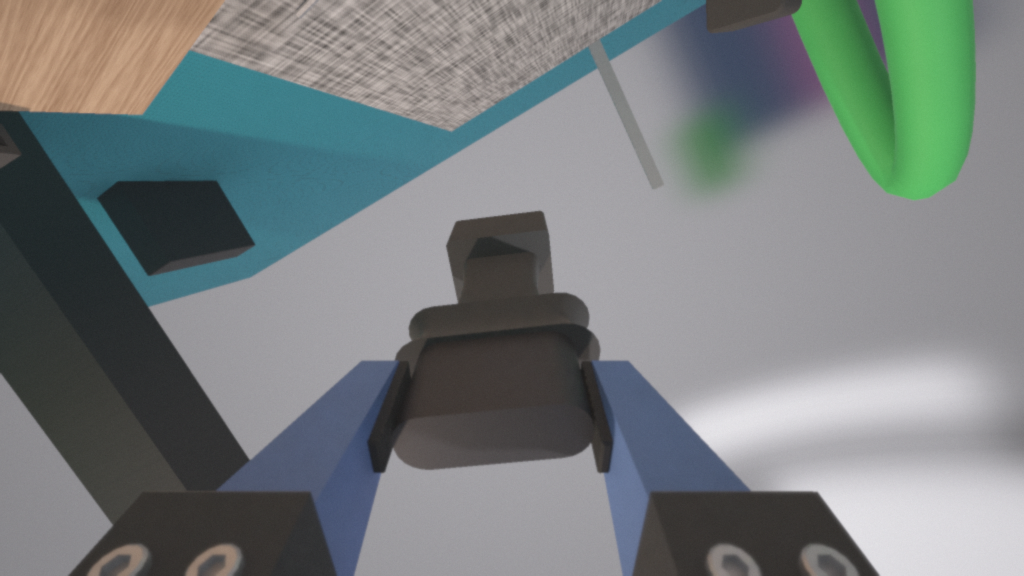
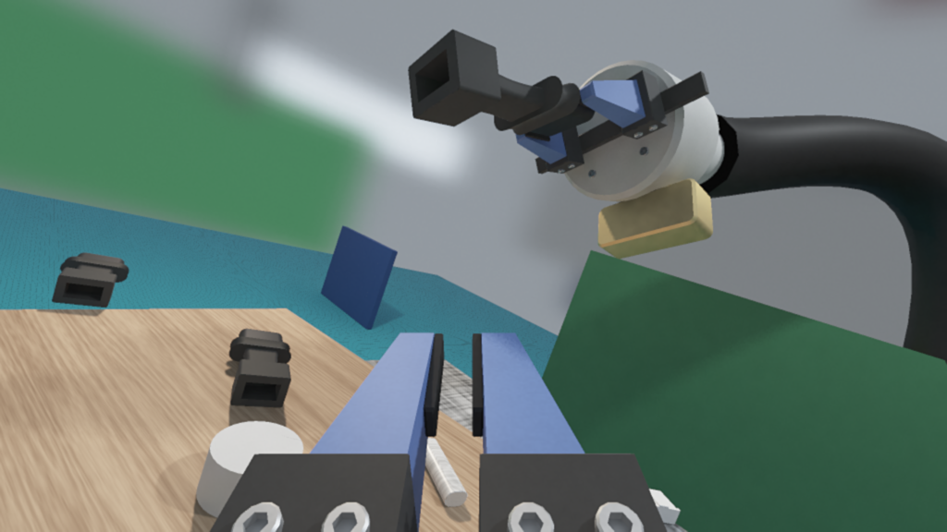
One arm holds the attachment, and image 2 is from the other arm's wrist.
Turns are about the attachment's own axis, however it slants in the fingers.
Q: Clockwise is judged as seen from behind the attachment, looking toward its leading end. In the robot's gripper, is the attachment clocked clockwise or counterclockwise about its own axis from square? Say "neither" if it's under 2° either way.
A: Counterclockwise
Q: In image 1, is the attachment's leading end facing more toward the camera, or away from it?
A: Away
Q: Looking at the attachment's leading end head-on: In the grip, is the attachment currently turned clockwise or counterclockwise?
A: Clockwise
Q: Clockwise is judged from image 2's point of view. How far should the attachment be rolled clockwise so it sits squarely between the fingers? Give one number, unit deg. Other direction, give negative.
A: -7
